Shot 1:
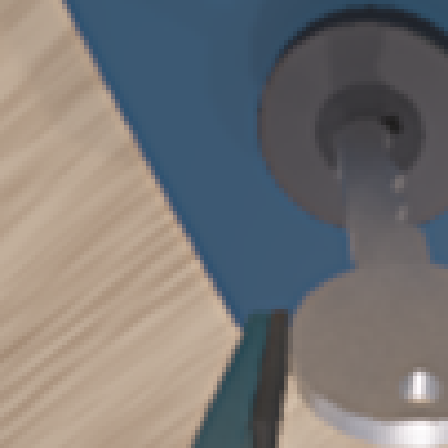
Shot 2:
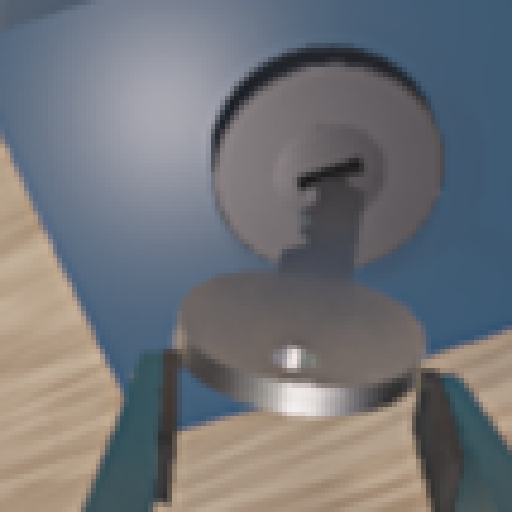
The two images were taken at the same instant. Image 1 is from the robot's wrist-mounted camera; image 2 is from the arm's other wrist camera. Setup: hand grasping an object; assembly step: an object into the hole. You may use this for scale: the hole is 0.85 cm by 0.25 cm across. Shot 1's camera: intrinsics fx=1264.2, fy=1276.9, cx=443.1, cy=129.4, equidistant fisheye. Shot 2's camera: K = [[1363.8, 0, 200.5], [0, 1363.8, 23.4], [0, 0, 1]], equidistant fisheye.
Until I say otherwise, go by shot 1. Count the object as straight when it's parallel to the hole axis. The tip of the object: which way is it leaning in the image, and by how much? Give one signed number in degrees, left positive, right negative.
13°
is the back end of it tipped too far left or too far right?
right
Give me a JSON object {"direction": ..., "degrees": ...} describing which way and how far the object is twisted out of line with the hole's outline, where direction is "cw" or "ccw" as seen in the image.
{"direction": "cw", "degrees": 25}
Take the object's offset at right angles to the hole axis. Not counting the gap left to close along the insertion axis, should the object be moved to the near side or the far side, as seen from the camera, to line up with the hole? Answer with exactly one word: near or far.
far
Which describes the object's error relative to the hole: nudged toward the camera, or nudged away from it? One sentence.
It's nudged toward the camera.
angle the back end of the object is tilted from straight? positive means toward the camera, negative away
-5°
